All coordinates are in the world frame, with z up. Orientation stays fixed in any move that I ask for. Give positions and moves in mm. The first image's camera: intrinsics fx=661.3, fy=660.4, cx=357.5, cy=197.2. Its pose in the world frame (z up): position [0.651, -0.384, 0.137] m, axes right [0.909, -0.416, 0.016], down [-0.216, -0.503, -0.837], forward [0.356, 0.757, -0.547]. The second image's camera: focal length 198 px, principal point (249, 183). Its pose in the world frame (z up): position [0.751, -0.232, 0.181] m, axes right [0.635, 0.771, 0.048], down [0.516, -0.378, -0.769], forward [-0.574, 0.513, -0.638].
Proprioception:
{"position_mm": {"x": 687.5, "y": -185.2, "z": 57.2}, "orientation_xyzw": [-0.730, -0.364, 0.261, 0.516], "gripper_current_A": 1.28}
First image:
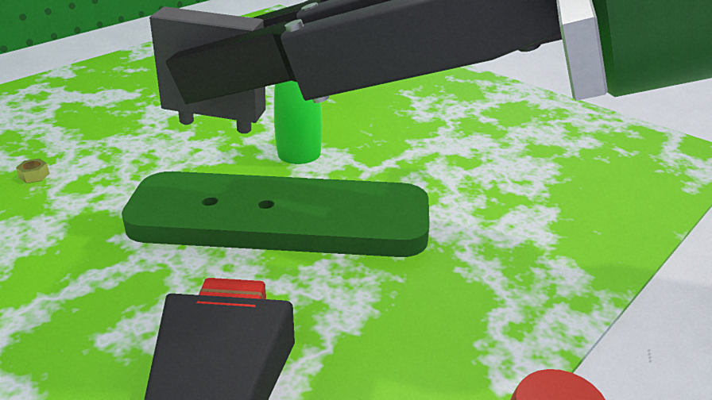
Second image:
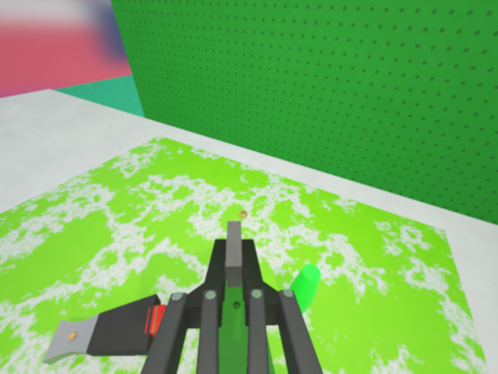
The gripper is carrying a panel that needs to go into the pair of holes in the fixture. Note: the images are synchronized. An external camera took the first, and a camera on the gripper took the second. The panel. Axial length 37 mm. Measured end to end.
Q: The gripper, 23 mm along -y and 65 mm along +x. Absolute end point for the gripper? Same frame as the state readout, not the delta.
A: {"x": 752.5, "y": -208.2, "z": 57.2}
